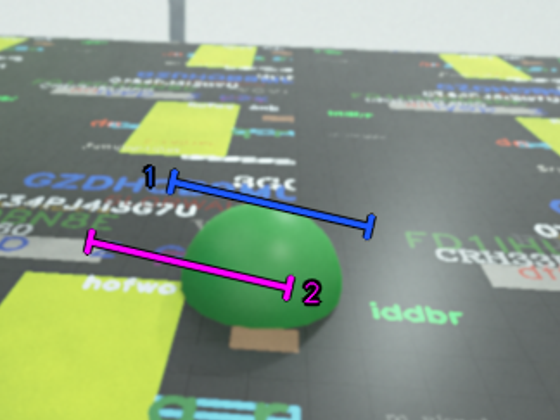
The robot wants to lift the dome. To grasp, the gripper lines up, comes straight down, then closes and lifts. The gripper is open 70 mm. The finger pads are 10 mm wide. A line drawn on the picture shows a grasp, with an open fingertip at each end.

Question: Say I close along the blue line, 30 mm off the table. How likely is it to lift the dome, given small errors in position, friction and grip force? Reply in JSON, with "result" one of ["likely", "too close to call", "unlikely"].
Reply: {"result": "unlikely"}
